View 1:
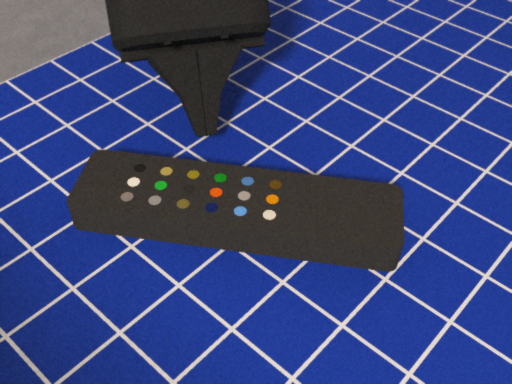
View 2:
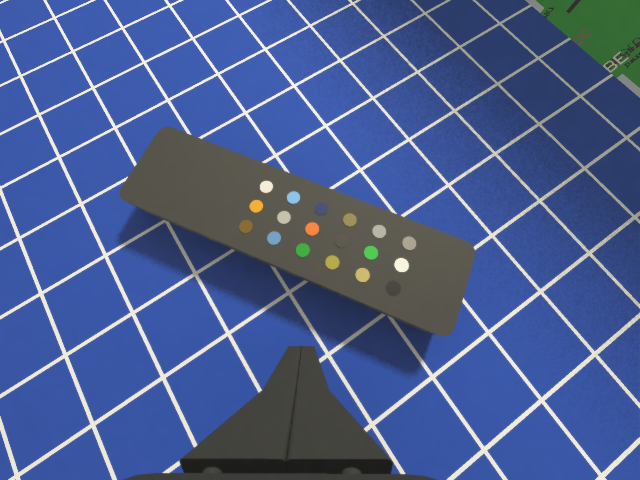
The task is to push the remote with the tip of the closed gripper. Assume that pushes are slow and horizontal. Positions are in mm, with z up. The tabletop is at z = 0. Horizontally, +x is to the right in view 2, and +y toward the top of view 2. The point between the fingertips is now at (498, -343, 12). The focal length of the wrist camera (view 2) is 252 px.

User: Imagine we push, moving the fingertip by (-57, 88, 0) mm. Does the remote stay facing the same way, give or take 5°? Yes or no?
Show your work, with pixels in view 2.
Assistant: The push goes from (301, 352) to (205, 185).
In view 2, it goes mostly up.
The center of mass is at (293, 225).
The push's line passes left of the center of mass.
Pushing up, left of the center of mass, turns it clockwise.
Answer: No

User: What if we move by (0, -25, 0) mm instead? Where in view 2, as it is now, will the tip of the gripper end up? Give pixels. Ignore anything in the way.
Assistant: (300, 409)
